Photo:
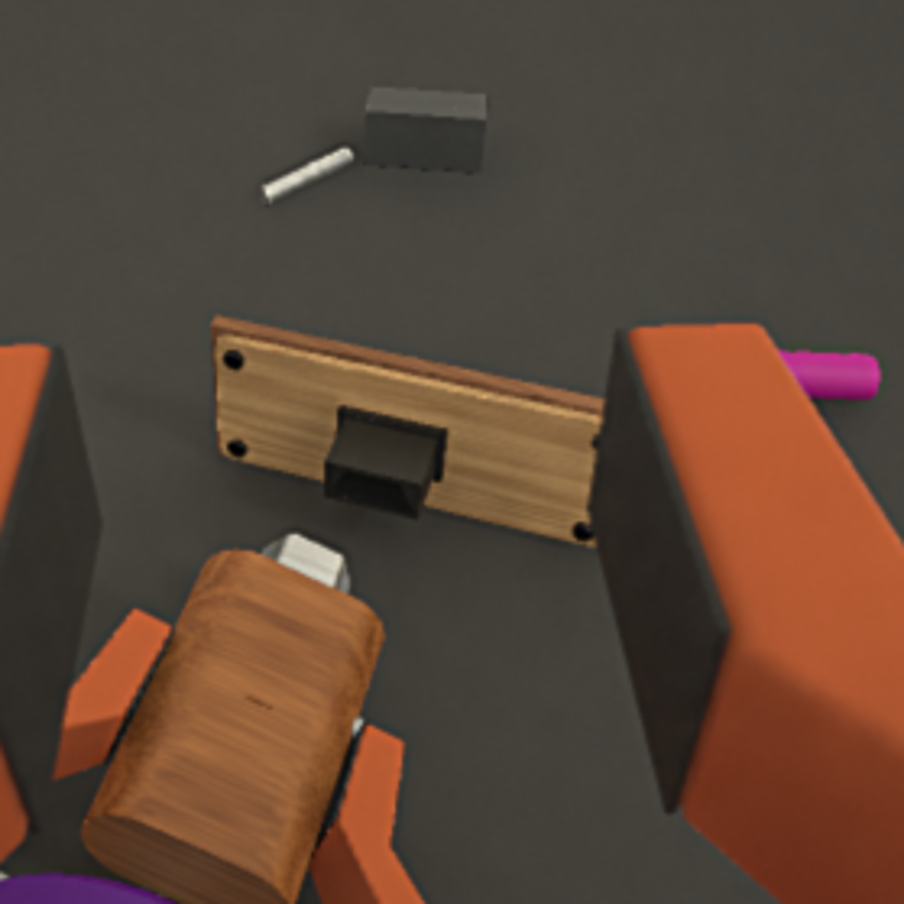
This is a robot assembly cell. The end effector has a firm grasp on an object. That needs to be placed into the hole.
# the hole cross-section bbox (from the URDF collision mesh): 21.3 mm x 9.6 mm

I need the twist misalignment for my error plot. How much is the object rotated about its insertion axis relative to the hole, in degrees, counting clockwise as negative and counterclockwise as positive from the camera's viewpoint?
-18°
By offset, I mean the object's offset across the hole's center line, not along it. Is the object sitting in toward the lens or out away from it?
in
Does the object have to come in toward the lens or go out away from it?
out
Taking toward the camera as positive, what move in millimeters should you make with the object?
-2.0 mm
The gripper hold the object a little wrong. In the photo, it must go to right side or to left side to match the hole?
Right side
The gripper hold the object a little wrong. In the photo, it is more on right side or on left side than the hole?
Left side
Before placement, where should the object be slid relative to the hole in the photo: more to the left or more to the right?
It should be slid more to the right.
